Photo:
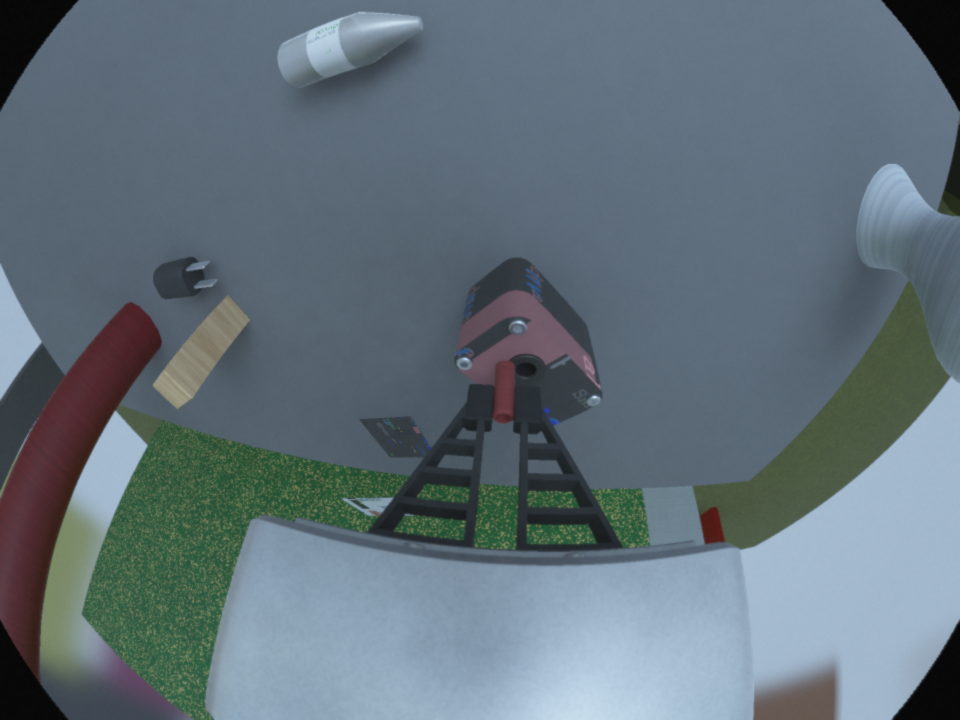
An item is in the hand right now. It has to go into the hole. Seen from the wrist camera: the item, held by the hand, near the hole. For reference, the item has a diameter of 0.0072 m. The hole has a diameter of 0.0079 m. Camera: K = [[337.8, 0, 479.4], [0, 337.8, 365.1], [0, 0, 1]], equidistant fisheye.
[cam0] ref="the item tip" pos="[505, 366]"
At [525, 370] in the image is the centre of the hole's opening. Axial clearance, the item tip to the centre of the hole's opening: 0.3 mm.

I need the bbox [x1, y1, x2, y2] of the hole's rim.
[515, 363, 535, 377]
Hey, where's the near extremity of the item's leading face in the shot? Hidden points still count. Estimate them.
[504, 360]
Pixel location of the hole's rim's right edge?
[535, 371]
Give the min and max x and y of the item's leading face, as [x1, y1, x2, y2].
[495, 360, 514, 373]
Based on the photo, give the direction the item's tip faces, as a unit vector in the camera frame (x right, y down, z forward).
[0.07, -0.73, 0.68]
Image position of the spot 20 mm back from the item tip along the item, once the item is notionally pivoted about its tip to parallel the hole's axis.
[502, 408]
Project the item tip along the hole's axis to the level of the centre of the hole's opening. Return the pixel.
[505, 366]
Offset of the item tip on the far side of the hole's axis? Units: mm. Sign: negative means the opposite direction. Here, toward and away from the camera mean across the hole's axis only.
-2.3
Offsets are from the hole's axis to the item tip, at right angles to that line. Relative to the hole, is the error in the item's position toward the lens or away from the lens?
Toward the lens
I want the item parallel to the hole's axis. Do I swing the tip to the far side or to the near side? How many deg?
Far side, 2°
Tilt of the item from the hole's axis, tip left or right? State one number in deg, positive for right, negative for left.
-1
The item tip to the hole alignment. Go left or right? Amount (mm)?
Right, 7.9 mm
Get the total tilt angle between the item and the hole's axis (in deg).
2°
